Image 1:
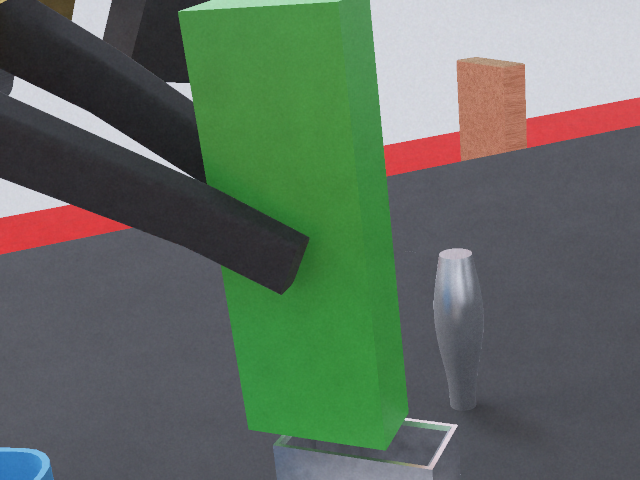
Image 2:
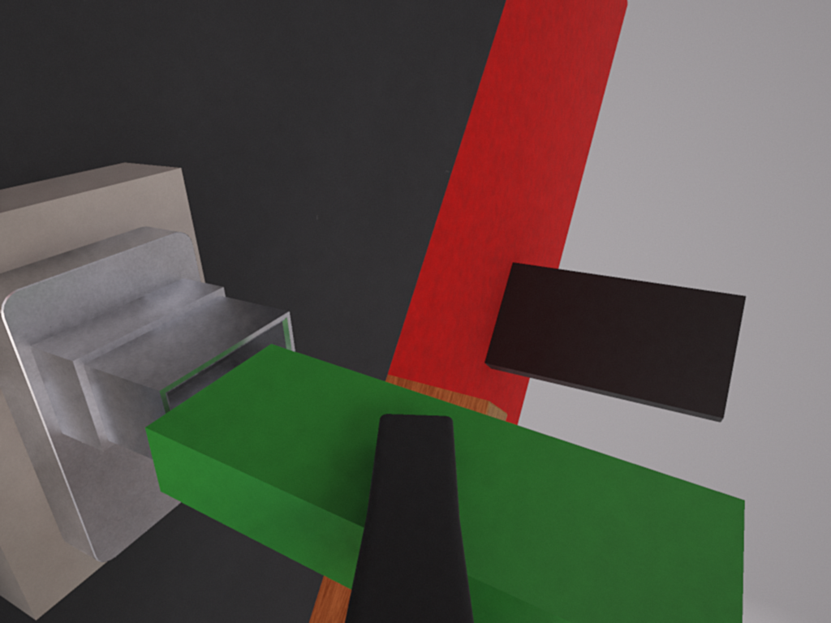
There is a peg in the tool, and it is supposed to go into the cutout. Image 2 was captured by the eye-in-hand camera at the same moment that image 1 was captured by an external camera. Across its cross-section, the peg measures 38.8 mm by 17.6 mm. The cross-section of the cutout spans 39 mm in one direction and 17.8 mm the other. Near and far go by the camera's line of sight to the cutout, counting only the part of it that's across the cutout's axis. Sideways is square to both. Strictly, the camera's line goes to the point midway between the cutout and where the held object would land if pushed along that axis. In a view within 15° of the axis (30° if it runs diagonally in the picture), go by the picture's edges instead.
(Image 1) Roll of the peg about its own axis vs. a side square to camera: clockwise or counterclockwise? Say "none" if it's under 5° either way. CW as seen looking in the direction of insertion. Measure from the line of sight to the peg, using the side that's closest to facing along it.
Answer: clockwise

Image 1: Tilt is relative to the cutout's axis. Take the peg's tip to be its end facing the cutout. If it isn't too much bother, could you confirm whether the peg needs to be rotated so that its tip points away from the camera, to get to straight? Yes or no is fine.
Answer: No

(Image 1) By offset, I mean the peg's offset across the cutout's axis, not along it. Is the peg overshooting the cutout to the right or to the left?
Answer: left

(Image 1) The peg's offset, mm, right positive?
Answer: -9 mm

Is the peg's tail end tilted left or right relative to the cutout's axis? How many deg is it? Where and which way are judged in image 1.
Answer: 1° left

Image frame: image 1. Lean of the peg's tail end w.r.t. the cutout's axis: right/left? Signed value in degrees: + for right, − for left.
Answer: -1

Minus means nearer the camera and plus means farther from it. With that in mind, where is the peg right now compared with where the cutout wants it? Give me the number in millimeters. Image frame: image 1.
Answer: +3 mm
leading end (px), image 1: (328, 421)
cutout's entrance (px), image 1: (365, 435)
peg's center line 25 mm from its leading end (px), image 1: (317, 337)
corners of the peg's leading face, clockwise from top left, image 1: (277, 395), (408, 412), (385, 450), (248, 429)
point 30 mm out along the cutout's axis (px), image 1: (356, 329)
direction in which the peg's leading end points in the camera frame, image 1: [0.12, 0.92, 0.37]
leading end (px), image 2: (220, 411)
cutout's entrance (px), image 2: (239, 384)
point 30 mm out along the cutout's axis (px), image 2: (337, 414)
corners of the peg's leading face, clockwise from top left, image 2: (144, 427), (271, 343), (277, 399), (160, 491)
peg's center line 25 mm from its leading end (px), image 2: (305, 446)
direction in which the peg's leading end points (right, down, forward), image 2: [-0.88, -0.24, 0.40]
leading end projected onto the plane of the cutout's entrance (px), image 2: (210, 408)
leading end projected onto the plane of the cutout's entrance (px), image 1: (329, 431)

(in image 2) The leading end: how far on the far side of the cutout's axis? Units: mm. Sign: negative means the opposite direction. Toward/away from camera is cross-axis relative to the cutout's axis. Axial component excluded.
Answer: -7
